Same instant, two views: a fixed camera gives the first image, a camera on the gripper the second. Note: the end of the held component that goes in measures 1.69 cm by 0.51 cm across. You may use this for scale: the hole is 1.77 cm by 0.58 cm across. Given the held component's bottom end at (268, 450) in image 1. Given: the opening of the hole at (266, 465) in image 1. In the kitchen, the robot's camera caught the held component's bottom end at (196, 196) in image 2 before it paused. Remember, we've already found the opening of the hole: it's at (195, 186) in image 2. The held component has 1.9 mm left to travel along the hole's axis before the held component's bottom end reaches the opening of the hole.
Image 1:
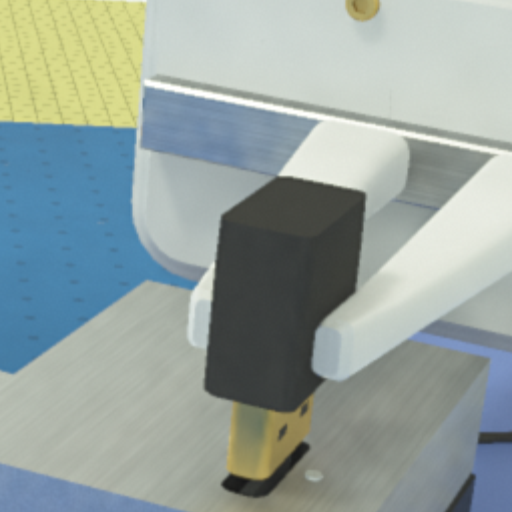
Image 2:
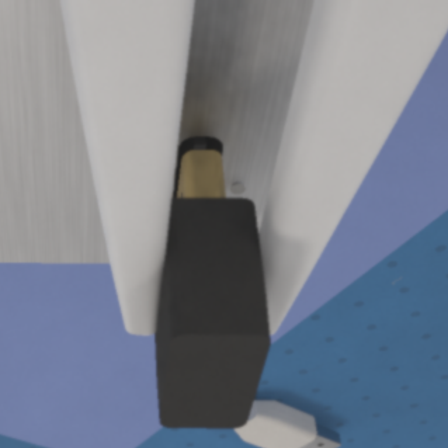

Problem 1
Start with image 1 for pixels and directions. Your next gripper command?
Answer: It's lined up and straight, so guide it straight in.
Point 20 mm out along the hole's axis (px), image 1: (284, 305)
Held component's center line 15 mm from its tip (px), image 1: (282, 330)
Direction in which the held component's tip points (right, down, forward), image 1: [-0.10, 0.90, 0.43]
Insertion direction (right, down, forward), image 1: [-0.10, 0.90, 0.43]
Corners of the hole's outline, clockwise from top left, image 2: (179, 136), (225, 136), (209, 231), (168, 231)
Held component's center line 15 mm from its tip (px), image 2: (203, 284)
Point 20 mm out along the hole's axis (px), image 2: (205, 305)
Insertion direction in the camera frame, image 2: [0.00, -0.84, 0.55]
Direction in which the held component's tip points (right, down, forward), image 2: [0.01, -0.84, 0.55]
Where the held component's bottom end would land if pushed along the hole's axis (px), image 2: (195, 186)
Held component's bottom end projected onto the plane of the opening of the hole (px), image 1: (267, 465)
